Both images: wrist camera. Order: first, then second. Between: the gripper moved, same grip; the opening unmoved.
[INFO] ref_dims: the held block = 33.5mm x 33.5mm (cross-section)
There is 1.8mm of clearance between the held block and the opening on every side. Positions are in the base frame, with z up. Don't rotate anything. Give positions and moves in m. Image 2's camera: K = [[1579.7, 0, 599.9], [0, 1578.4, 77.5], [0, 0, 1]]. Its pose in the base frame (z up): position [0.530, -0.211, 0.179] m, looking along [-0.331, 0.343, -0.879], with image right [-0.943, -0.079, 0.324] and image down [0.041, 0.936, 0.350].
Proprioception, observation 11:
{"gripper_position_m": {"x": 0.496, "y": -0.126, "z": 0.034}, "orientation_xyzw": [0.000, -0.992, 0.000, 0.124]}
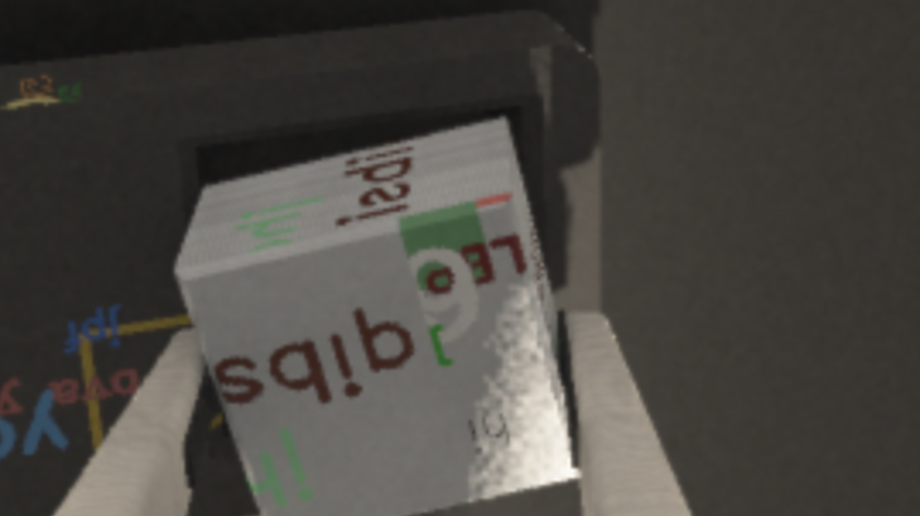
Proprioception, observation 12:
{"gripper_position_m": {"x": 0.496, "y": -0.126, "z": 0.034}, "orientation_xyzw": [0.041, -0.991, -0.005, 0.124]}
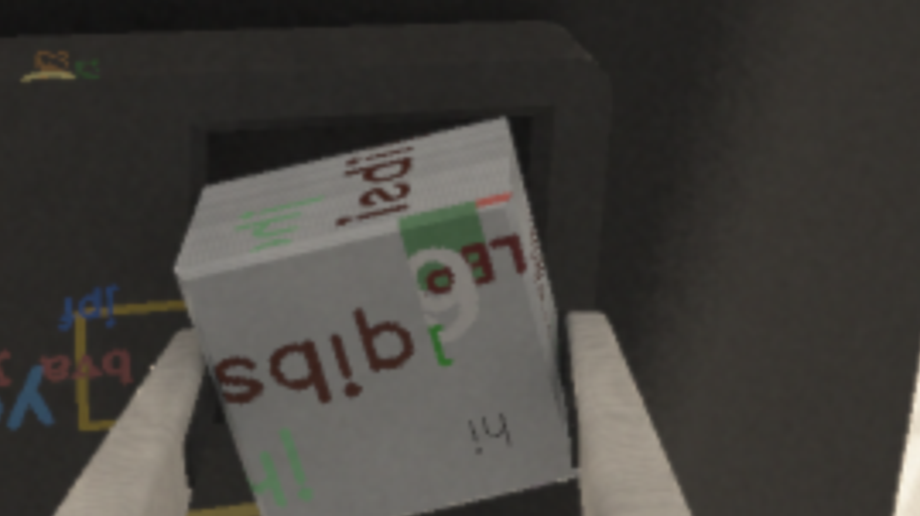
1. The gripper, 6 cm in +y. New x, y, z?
{"x": 0.496, "y": -0.066, "z": 0.034}
